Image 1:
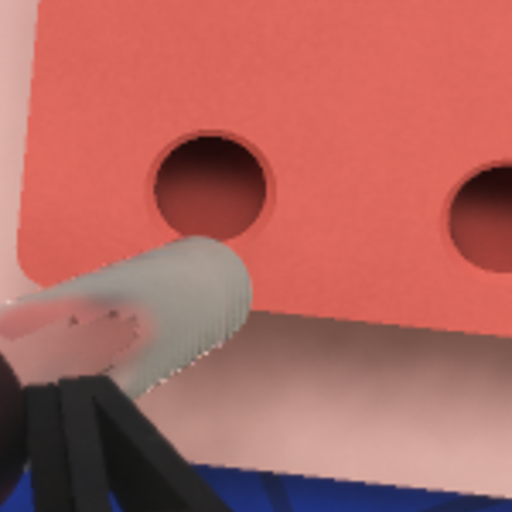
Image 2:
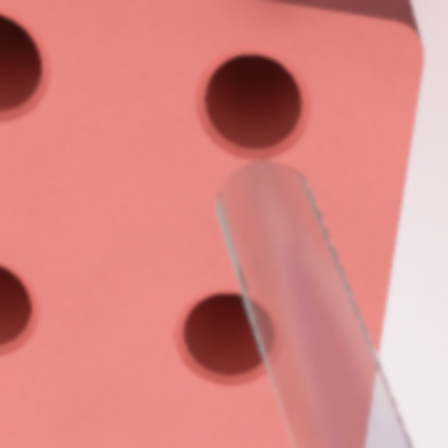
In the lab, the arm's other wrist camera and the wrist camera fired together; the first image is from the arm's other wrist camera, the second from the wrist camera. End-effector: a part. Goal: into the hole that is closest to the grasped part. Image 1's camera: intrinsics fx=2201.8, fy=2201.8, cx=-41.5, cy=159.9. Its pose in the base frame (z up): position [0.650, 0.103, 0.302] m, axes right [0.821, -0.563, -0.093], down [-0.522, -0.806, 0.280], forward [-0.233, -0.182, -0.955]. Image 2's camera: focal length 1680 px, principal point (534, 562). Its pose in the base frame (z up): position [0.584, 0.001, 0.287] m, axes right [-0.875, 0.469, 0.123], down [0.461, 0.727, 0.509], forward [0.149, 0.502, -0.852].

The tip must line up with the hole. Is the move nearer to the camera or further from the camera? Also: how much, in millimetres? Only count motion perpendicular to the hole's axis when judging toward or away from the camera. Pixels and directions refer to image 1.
Further, 0.8 mm
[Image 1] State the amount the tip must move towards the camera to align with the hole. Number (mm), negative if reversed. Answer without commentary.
-0.8
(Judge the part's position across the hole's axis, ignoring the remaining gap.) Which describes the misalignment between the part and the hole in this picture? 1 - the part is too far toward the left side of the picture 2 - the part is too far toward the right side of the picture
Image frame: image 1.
1
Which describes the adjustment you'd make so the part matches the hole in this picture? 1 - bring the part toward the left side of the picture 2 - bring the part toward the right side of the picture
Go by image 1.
2
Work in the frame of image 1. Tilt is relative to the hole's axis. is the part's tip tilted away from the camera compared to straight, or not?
yes
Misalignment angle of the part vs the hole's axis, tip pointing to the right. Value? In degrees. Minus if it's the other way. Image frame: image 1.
11
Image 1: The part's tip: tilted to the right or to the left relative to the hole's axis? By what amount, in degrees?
Right, 11°
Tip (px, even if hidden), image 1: (198, 291)
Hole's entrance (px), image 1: (210, 192)
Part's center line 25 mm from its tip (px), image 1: (133, 323)
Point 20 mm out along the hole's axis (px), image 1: (213, 256)
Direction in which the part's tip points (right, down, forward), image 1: [0.30, -0.04, 0.95]
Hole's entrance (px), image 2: (253, 104)
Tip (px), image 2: (263, 199)
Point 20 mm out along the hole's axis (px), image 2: (249, 156)
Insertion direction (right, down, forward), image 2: [-0.12, -0.51, 0.85]
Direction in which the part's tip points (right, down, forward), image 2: [-0.30, -0.69, 0.66]
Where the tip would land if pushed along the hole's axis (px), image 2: (267, 111)
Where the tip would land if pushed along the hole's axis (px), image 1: (194, 185)
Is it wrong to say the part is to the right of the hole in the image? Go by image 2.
No
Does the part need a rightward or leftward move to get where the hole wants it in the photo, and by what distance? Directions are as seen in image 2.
Leftward, 1.6 mm
